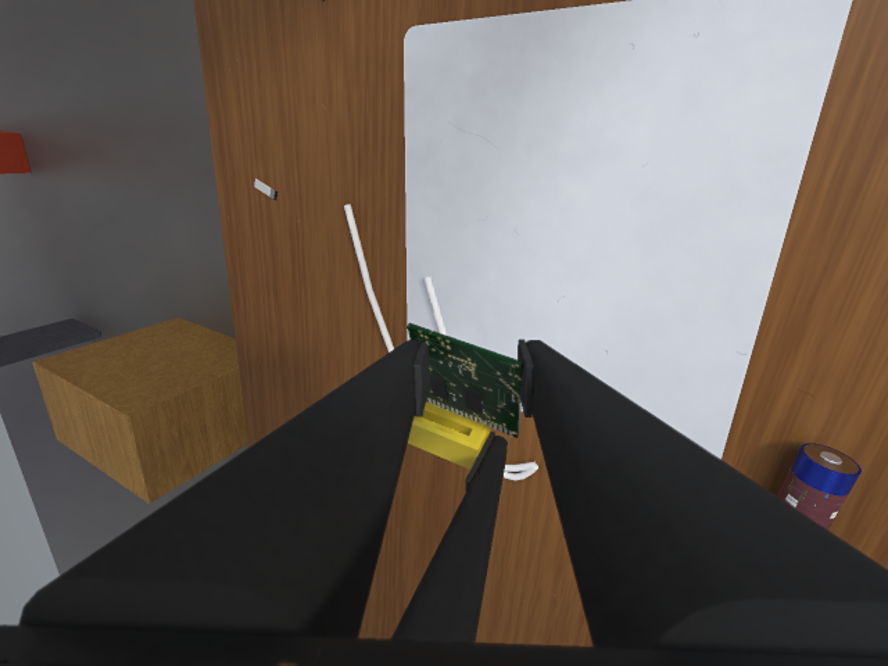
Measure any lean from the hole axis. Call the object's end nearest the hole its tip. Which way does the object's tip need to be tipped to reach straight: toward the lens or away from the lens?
Toward the lens, by 8.8°.

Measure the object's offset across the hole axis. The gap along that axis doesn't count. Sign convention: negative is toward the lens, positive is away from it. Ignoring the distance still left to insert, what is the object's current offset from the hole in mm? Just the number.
-10.8

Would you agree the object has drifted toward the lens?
Yes

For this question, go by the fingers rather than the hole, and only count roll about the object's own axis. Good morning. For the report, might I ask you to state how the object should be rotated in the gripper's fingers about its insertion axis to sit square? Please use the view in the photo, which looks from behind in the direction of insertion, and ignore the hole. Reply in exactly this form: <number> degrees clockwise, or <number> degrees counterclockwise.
25.1 degrees counterclockwise

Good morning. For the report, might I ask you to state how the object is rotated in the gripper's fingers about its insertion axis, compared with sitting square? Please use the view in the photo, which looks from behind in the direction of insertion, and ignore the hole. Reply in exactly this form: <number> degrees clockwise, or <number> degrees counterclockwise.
25.1 degrees clockwise

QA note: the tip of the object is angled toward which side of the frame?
Right

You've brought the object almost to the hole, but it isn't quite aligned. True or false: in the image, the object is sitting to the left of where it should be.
False

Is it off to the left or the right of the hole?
right

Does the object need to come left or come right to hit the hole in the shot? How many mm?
Left, 17.9 mm
